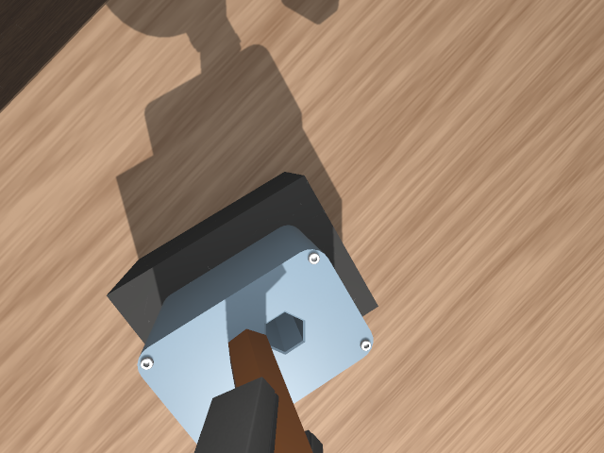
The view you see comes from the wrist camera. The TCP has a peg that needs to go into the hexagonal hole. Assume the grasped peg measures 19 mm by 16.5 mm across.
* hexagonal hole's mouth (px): (285, 333)
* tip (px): (248, 348)
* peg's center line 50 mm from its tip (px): (272, 432)
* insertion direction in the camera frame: [-0.20, -0.17, 0.97]
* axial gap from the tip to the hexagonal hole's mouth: 3.6 mm
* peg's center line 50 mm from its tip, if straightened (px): (257, 429)
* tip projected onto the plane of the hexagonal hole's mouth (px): (247, 344)
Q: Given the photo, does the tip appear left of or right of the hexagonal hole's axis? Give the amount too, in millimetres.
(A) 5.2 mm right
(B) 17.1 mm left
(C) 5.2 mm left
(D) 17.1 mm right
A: B
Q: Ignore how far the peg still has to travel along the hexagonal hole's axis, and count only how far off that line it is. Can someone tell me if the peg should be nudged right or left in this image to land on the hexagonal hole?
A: It should be nudged right.
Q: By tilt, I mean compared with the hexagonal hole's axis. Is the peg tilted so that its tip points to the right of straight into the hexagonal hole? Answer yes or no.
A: no
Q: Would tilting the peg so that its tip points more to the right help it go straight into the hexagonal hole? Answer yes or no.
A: yes
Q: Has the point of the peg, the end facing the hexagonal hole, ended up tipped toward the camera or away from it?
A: Toward the camera
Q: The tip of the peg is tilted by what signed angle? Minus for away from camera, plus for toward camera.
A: +3°
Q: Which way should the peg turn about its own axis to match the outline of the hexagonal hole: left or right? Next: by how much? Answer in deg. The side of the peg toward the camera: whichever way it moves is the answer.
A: right, 4°
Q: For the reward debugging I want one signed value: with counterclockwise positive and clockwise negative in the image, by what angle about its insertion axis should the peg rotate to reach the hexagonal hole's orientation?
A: -4°
